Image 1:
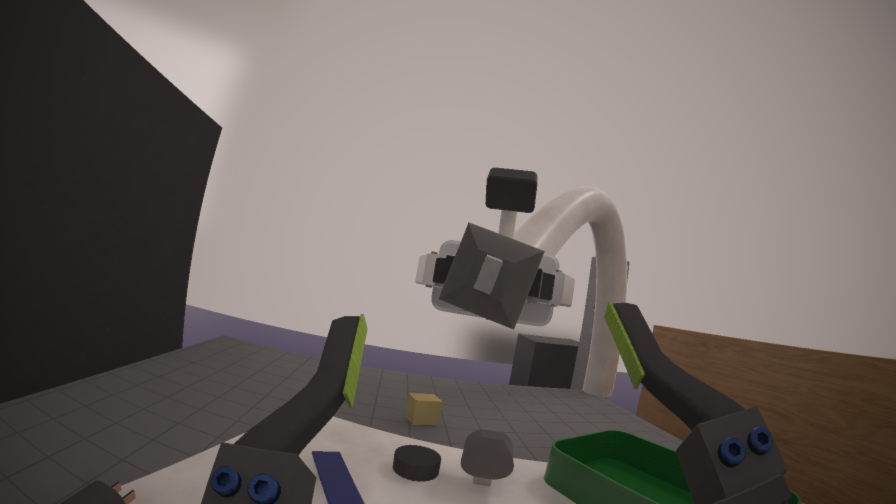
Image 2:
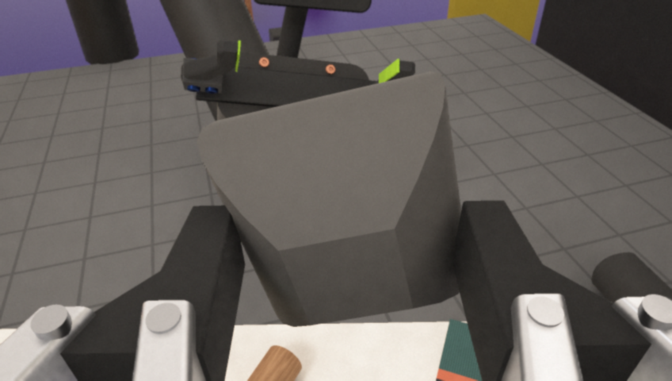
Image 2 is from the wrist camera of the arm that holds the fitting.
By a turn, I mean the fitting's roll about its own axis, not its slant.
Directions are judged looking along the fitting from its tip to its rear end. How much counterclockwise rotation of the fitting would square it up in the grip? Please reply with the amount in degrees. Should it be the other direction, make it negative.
+13
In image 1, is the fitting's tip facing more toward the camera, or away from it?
toward
